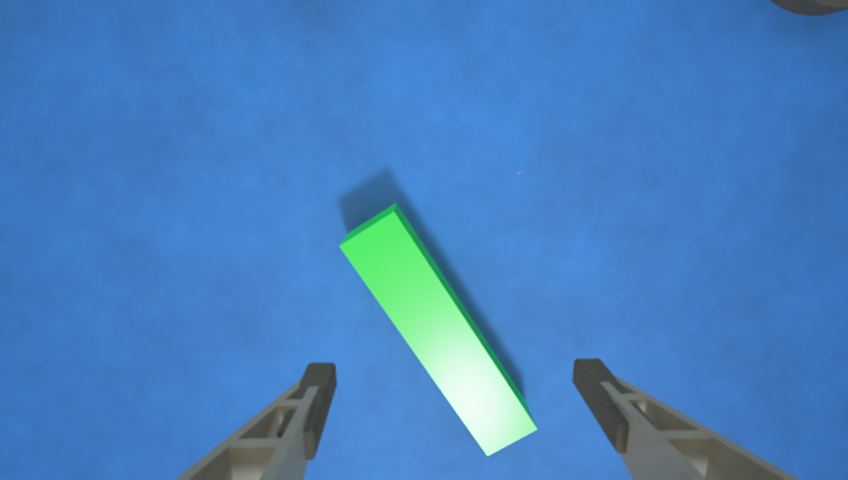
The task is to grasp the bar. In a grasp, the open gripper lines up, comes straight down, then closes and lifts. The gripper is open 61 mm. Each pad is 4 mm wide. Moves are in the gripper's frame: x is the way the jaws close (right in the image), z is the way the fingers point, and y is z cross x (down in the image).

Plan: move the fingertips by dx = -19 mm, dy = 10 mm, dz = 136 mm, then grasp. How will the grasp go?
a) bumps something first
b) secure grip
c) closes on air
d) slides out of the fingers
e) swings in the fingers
e

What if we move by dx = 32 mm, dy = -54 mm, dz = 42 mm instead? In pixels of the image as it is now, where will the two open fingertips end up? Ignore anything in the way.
(450, 152) and (638, 151)

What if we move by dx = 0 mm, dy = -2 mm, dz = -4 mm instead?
(333, 374) and (578, 370)

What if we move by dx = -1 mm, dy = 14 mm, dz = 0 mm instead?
(336, 420) and (564, 416)

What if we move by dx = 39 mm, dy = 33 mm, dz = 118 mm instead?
(450, 307) and (562, 306)

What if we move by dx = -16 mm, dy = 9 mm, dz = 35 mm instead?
(308, 342) and (486, 339)

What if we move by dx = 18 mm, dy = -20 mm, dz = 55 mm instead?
(407, 244) and (571, 242)

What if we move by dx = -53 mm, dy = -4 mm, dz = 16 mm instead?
(161, 334) and (373, 331)

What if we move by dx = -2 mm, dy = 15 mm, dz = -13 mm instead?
(320, 461) and (575, 455)
